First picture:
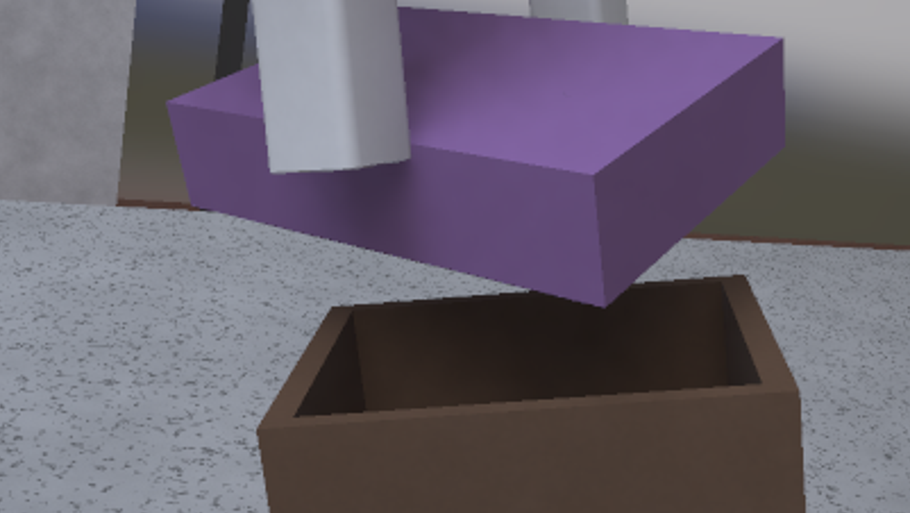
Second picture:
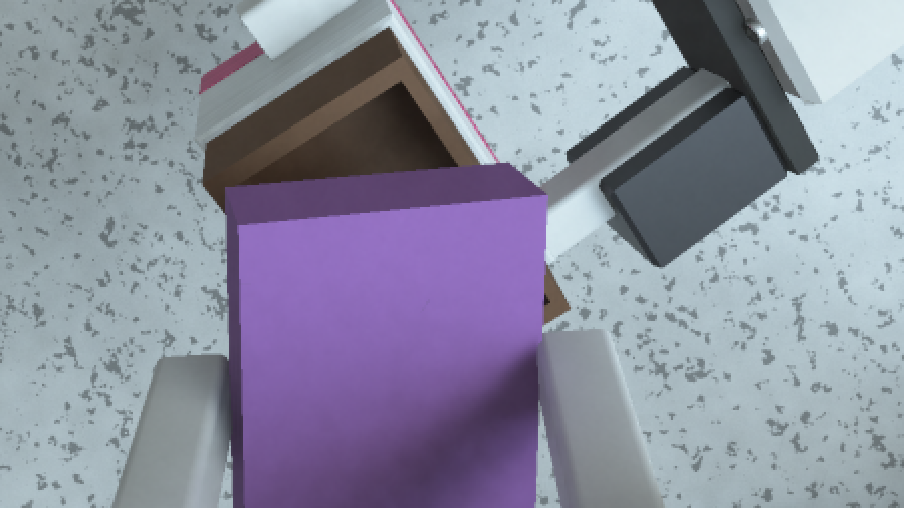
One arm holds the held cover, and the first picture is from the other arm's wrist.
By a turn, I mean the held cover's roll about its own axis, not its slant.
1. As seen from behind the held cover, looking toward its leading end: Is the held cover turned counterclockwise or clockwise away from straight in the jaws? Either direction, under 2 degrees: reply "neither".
clockwise
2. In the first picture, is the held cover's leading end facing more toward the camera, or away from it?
away
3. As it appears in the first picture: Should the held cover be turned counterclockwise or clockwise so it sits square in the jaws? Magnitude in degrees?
counterclockwise, 6 degrees
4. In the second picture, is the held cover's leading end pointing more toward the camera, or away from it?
away
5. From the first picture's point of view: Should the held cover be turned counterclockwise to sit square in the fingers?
yes
